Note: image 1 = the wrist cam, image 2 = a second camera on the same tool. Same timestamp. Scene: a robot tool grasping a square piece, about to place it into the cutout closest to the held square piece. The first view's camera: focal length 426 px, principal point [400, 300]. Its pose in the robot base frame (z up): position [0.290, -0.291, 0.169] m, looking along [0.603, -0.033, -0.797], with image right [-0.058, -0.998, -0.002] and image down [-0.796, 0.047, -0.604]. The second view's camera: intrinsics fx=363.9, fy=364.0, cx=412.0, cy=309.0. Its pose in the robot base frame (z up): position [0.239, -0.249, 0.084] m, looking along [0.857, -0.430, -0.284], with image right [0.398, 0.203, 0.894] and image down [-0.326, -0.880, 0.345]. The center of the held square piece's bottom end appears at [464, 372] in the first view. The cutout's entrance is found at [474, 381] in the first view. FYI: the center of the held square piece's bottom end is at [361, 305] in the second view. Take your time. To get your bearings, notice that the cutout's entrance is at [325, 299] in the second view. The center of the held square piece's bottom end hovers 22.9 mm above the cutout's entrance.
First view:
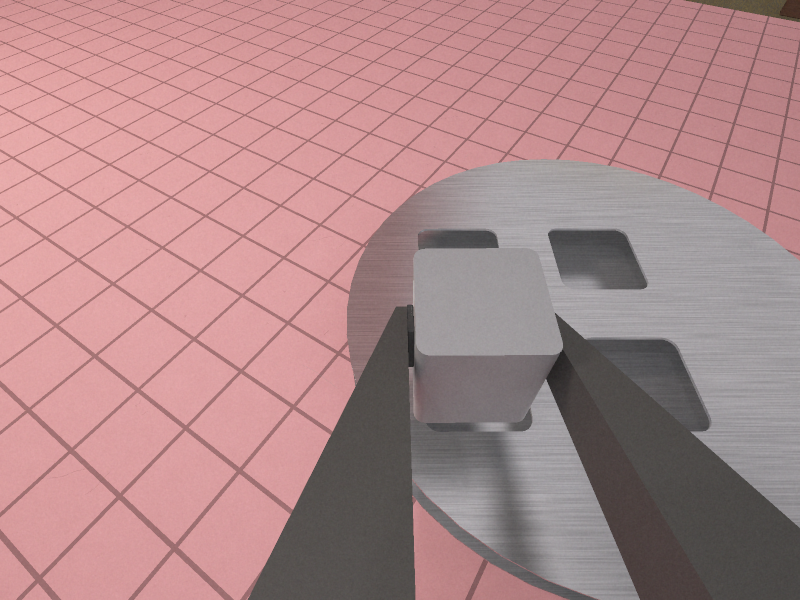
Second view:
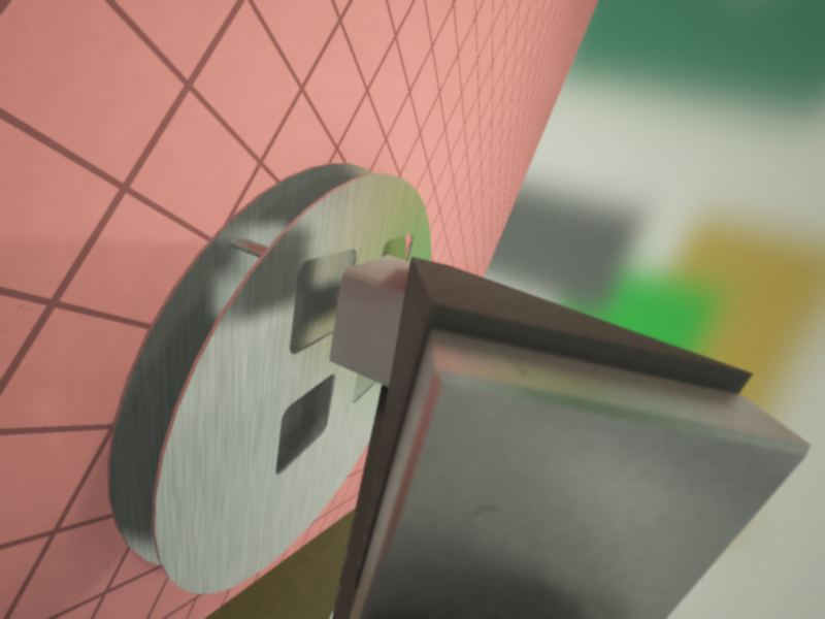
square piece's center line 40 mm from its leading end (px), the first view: [478, 311]
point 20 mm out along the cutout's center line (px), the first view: [481, 359]
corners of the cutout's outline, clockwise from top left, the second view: [299, 262], [358, 247], [344, 326], [288, 358]
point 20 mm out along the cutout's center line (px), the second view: [361, 314]
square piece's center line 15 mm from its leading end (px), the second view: [392, 317]
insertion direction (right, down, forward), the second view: [-0.89, -0.35, 0.28]
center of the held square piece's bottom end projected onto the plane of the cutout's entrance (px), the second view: [318, 288]
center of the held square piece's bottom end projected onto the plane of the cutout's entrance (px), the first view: [458, 396]

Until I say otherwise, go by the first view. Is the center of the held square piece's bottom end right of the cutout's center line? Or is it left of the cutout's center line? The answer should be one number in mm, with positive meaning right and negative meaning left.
-4.7

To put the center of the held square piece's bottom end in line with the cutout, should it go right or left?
right

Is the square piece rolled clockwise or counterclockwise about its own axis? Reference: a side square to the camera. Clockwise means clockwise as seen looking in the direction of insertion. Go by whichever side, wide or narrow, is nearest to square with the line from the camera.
counterclockwise

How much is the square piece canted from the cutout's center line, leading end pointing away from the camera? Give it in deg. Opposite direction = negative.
0

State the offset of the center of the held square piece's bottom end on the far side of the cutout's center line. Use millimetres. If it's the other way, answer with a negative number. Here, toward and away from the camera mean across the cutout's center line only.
-9.5

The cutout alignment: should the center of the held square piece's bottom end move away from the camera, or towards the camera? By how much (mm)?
away, 9.5 mm

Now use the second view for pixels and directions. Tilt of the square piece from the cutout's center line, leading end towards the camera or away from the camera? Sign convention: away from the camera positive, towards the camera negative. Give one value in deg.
0

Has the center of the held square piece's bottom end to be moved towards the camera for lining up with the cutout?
no

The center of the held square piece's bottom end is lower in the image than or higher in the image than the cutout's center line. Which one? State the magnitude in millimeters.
higher, 3.5 mm

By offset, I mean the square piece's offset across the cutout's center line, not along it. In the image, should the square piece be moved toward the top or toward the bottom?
Bottom
